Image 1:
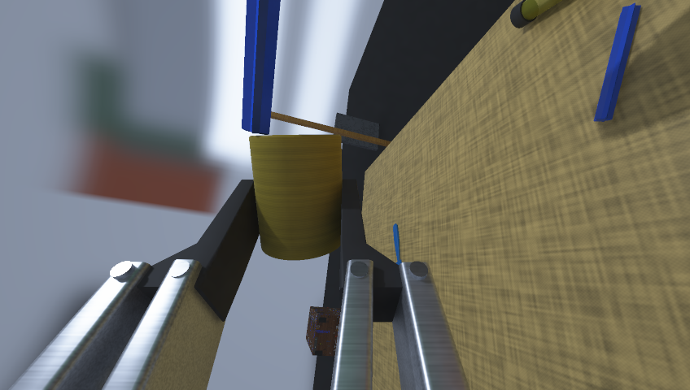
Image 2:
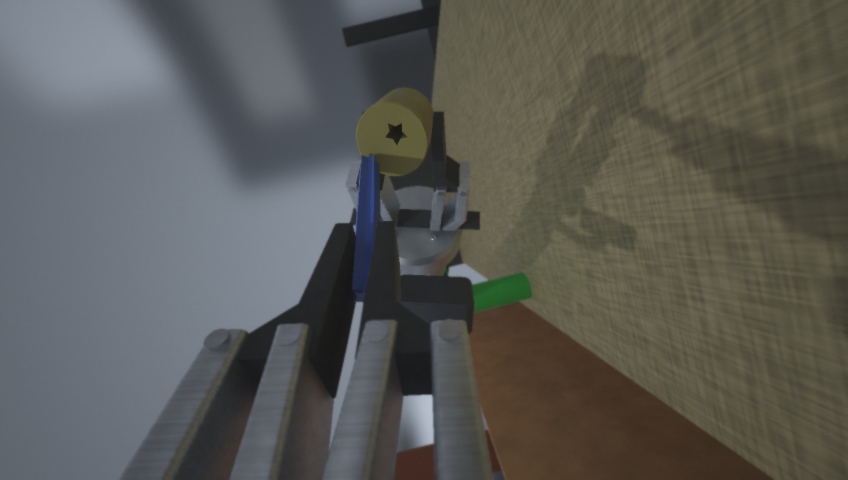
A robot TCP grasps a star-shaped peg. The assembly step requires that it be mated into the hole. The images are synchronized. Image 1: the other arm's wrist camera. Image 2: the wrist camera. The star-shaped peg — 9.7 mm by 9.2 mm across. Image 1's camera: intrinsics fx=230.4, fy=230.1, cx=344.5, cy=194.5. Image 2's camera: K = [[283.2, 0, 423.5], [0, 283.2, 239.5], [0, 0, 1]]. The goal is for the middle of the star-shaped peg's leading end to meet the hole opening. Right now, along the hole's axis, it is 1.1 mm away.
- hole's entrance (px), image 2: [395, 133]
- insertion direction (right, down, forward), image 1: [0.01, 0.97, 0.24]

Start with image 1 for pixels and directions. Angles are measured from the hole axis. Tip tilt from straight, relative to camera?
11° away from the camera.

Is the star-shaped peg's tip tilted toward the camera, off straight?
No.
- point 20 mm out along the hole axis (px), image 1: [301, 83]
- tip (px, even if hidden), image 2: [369, 161]
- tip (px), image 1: [257, 132]

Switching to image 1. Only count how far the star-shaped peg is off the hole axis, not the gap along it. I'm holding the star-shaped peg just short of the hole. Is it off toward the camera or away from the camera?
It's off toward the camera.
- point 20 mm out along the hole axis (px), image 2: [387, 146]
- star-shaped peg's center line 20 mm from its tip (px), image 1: [260, 70]
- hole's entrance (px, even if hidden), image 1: [304, 135]
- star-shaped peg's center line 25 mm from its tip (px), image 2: [368, 188]
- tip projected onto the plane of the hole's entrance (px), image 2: [369, 160]
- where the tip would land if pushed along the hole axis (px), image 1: [257, 135]

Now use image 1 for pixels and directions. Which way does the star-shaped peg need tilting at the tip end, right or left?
Right

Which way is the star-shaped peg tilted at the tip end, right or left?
Left

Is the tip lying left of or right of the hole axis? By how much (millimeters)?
18 mm left

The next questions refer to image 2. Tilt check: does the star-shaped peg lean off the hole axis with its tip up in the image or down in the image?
up
